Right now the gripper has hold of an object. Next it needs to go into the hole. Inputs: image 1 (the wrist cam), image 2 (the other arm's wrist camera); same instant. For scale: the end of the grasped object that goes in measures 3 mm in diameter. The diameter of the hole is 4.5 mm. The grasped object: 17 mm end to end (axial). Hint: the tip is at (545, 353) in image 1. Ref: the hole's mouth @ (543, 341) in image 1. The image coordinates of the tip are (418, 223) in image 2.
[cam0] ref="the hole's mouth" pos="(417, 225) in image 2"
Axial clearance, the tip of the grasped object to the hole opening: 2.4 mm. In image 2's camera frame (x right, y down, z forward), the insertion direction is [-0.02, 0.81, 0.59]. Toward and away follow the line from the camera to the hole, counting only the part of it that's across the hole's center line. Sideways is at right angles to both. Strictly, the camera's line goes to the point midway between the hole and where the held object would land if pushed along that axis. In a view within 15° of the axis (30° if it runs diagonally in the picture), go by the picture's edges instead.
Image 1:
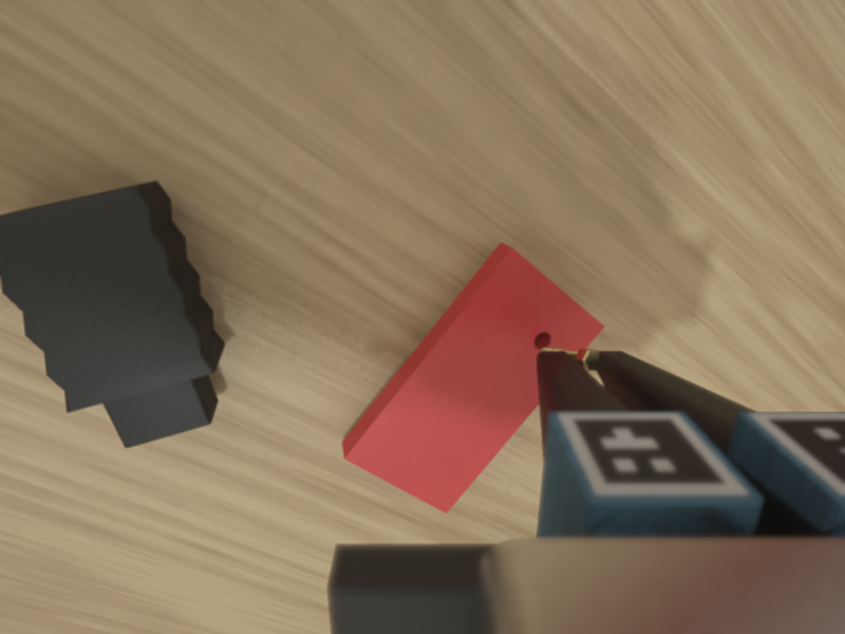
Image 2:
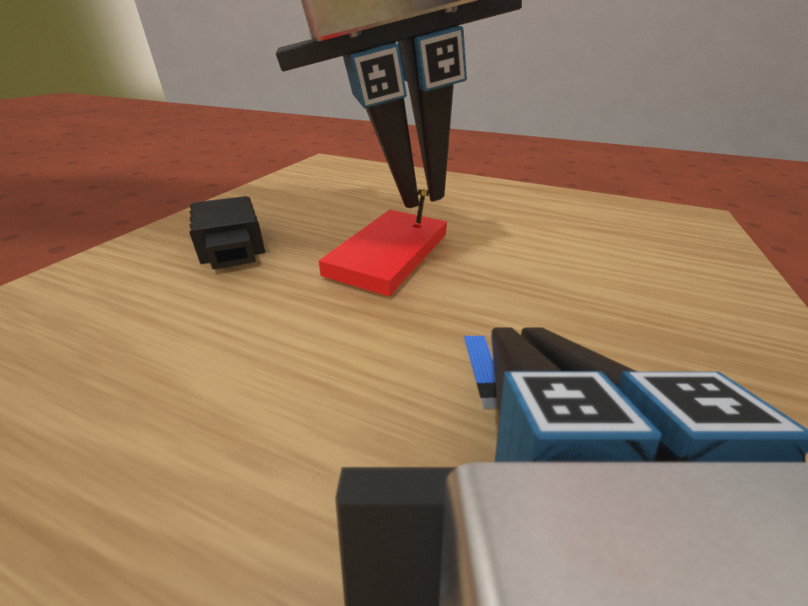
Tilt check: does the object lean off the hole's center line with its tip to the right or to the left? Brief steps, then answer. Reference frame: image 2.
Tip at (418, 223)
10 mm back along its center line: (421, 203)
If it were straight, that would be at (418, 204)
The difference has a component of 2.5 px to the right
At about 2.02 px/mm, that's 2.5 / 2.02 = 1.2 mm
Its rear end leans asin(1.2 / 10) = 7° that way, so its tip points to the left
Final answer: left
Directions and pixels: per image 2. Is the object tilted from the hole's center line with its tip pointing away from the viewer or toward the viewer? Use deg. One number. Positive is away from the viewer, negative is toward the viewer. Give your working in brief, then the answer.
Tip at (418, 223)
10 mm back along its center line: (421, 203)
If it were straight, that would be at (418, 204)
The difference has a component of 2.3 px away from the viewer
At about 0.75 px/mm, that's 2.3 / 0.75 = 3.1 mm
Its rear end leans asin(3.1 / 10) = 18° that way, so its tip points toward the viewer
Final answer: -18
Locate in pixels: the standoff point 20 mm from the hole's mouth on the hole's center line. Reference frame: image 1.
(583, 375)
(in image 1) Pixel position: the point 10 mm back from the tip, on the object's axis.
(572, 357)
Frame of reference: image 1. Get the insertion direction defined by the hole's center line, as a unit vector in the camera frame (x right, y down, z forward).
[-0.22, -0.32, 0.92]
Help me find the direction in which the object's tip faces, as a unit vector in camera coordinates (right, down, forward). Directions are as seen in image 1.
[-0.41, -0.03, 0.91]
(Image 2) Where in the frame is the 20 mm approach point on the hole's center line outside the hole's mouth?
(419, 187)
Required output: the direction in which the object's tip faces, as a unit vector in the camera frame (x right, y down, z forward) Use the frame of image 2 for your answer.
[-0.16, 0.94, 0.30]
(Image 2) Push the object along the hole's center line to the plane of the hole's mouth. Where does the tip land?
(417, 227)
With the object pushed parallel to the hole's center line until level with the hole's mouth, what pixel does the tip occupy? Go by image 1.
(541, 349)
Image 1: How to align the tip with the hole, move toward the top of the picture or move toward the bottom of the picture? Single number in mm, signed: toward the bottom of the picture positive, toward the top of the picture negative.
-1.9
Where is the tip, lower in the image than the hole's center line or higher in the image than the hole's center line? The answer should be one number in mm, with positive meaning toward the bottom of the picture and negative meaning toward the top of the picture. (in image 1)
1.9
